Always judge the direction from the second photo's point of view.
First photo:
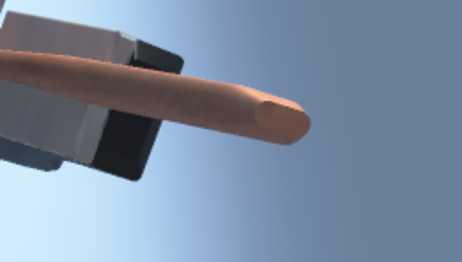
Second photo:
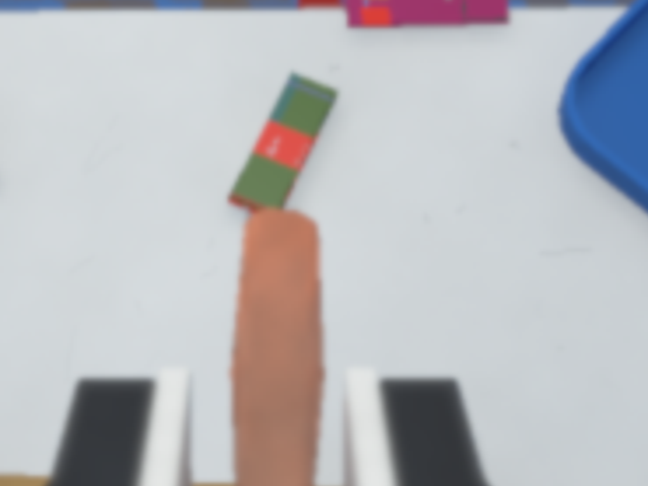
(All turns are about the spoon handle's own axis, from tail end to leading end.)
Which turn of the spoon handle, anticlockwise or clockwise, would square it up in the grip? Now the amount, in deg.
anticlockwise, 4°
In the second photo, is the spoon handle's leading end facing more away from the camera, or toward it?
away
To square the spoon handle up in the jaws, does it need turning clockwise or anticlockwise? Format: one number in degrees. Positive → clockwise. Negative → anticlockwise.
-4
